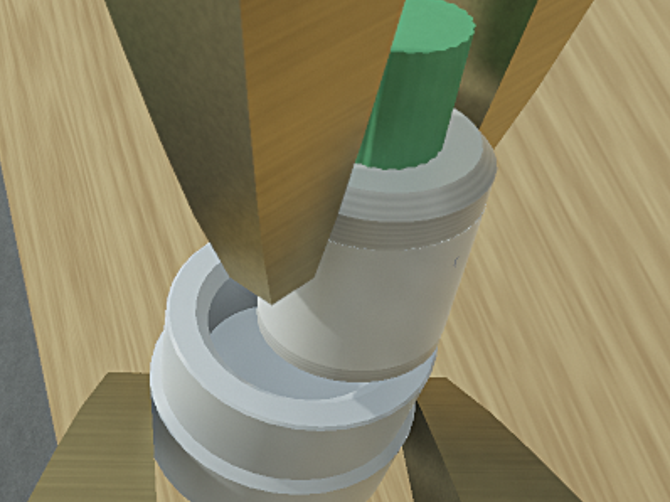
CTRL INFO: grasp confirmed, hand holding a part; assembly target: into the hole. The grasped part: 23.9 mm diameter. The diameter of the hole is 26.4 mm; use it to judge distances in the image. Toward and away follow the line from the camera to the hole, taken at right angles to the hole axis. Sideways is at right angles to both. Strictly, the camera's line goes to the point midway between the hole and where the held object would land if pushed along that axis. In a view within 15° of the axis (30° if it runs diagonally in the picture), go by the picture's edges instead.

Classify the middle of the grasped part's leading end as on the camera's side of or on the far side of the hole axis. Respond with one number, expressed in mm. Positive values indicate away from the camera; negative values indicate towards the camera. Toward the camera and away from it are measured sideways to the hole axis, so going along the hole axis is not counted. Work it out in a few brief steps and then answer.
Leading end at (345, 327), hole at (302, 316)
Gap along the axis ≈ 4.3 mm
Pushed straight in, it lands at (337, 348)
Its miss has a component of 19.7 px towards the camera
Scale that way ≈ 5.33 px/mm
Offset = 19.7 / 5.33 = 3.7 mm
Final answer: -3.7

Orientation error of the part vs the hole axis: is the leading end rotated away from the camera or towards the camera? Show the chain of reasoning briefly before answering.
If it were straight, the part would be seen about 44° from end-on
It's seen about 48° from end-on
Its back end leans 48 - 44 = 4° away from the camera, so its leading end points towards the camera
Final answer: Towards

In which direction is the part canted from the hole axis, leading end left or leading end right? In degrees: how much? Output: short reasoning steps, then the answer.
Leading end at (345, 327)
30 mm back along its center line: (390, 116)
If it were straight, that would be at (421, 133)
The difference has a component of 34.9 px left
At about 9.8 px/mm, that's 34.9 / 9.8 = 3.6 mm
Its back end leans asin(3.6 / 30) = 7° that way, so its leading end points right
Final answer: 7° right

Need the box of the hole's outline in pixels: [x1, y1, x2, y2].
[209, 250, 395, 390]

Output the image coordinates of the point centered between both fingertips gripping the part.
(360, 225)

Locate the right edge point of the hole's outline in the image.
(393, 344)

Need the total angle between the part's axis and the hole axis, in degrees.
8
